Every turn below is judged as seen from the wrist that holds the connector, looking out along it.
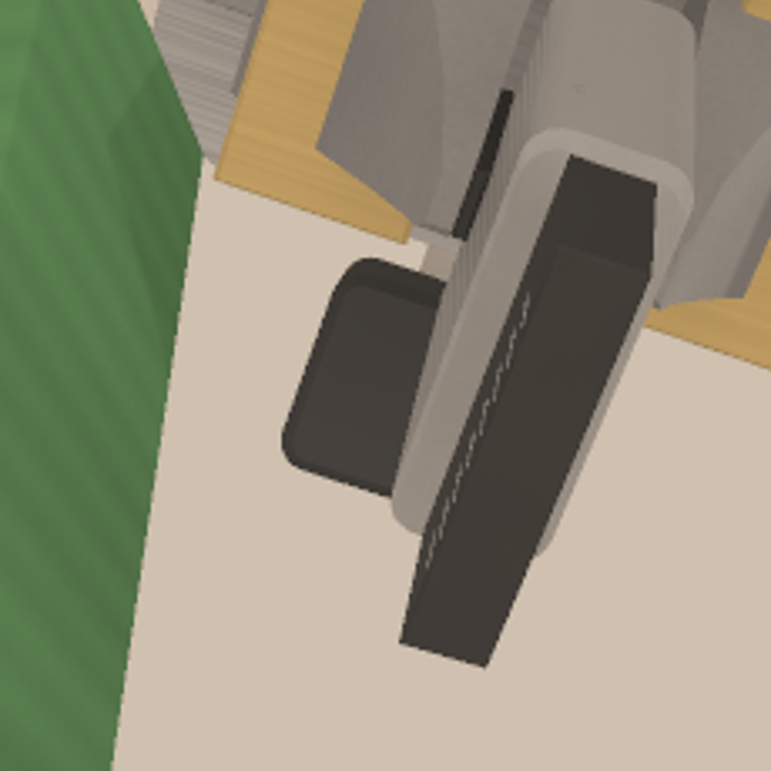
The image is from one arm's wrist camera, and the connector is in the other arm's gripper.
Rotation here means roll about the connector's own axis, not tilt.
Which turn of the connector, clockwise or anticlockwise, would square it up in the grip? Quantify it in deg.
0.0°
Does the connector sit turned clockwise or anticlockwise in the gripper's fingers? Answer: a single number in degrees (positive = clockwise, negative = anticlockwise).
0.0
